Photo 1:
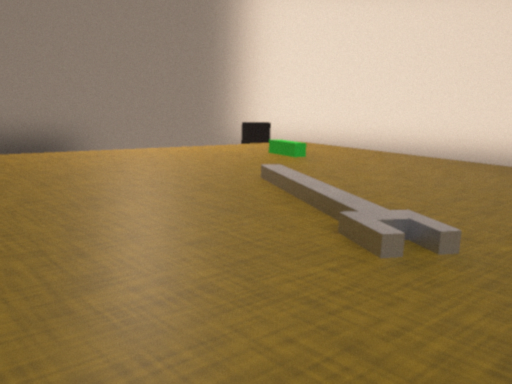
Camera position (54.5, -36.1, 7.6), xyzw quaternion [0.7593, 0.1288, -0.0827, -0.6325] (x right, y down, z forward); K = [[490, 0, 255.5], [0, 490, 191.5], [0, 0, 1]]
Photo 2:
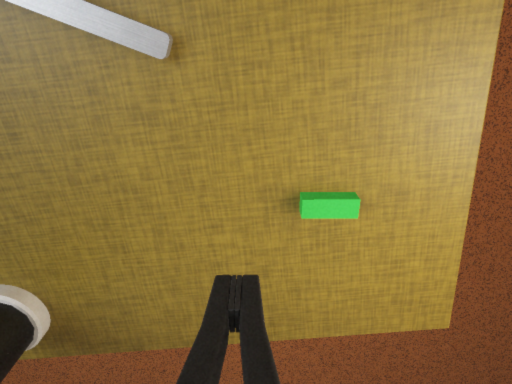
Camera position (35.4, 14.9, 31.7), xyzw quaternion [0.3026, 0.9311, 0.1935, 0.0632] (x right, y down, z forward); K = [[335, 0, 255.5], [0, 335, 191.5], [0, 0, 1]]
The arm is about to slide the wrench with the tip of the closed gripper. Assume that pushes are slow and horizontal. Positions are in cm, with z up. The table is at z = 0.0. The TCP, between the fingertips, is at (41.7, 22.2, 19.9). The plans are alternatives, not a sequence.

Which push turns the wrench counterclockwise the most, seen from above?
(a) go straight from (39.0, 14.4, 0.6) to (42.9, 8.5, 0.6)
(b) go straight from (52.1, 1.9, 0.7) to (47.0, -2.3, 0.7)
(b)
